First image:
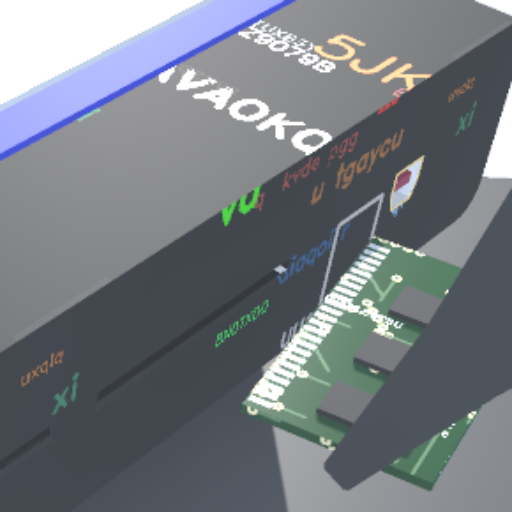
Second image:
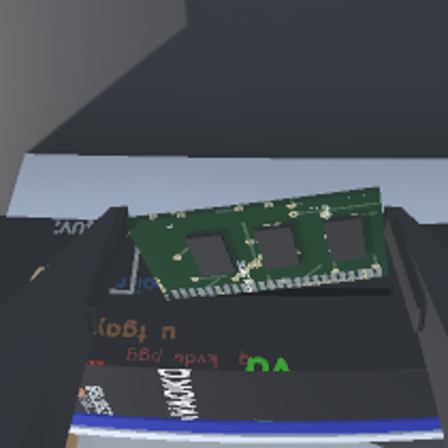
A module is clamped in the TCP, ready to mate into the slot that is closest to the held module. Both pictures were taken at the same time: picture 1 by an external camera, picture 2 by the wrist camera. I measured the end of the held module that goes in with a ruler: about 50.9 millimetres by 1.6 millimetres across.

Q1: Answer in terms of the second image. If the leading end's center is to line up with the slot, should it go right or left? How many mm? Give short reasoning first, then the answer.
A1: Leading end at (275, 286), slot at (289, 290)
Gap along the axis ≈ 17.1 mm
Pushed straight in, it lands at (273, 323)
Its miss has a component of 14.2 px left
Scale that way ≈ 4.04 px/mm
Offset = 14.2 / 4.04 = 3.5 mm
Answer: Right, 3.5 mm
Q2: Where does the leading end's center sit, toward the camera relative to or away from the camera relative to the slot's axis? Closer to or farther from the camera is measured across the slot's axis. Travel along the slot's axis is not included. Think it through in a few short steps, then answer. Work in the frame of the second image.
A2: The second image: leading end at (275, 286), slot at (289, 290)
The first image: leading end at (310, 318), slot at (200, 328)
Let g be the gap along the axis, d the offset away from the second image's camera, and s the offset to the right in the second image
s ≈ -3.5 mm
In the second image it looks 0.7 mm out along the axis: 0.52 g + 0.85 d + 0.02 s = 0.7
In the first image it looks 14.1 mm out along the axis: 0.91 g + 0.26 d - 0.33 s = 14.1
Solving: g = 16.9 mm, d = -9.4 mm
Answer: Toward
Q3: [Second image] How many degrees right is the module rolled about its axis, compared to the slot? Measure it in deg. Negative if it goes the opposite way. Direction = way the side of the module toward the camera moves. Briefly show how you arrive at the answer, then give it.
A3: Across its leading end, its midline runs from (169, 296) to (385, 273)
Matched to the slot, that would run from (169, 295) to (385, 274)
So it's rolled about 1° right
Answer: 1
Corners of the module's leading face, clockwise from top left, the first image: (372, 237), (369, 245), (241, 409), (242, 401)
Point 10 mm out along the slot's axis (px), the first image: (249, 356)
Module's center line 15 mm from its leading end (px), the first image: (399, 353)
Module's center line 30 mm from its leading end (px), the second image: (248, 205)
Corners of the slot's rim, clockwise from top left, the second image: (187, 285), (390, 286), (391, 293), (187, 292)
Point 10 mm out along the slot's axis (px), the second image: (291, 269)
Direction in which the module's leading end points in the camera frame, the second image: [0.19, 0.71, 0.68]
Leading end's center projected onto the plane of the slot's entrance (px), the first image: (224, 271)
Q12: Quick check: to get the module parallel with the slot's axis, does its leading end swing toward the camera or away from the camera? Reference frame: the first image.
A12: Away
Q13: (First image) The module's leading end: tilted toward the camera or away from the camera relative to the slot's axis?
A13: Toward
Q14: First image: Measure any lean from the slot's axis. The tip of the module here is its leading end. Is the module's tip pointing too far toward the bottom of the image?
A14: Yes
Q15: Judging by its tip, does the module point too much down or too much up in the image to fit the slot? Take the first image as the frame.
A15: down
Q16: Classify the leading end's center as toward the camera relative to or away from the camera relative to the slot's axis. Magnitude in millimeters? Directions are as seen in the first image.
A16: Toward, 3.0 mm
